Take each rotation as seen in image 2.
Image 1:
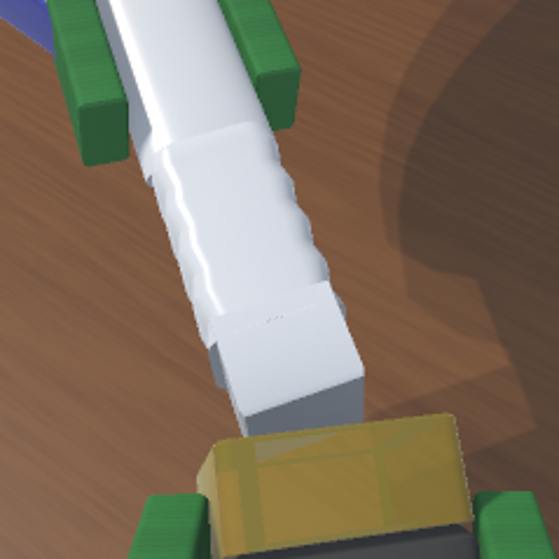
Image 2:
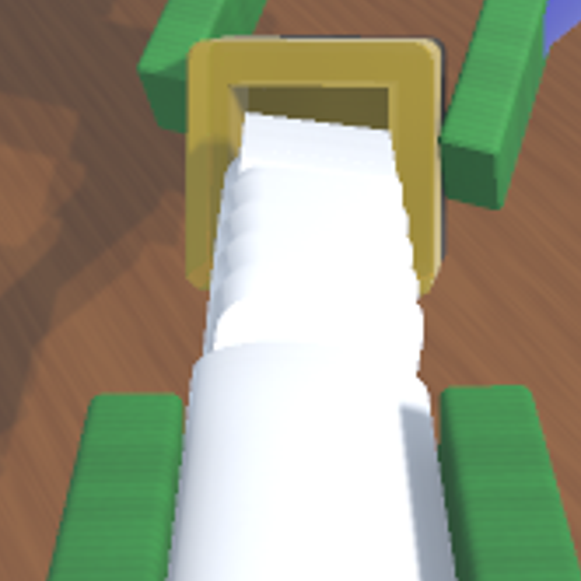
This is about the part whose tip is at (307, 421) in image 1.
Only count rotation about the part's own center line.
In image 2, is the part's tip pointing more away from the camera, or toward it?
Away

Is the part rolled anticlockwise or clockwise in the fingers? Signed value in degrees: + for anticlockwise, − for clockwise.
-9

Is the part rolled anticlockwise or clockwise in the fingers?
Clockwise
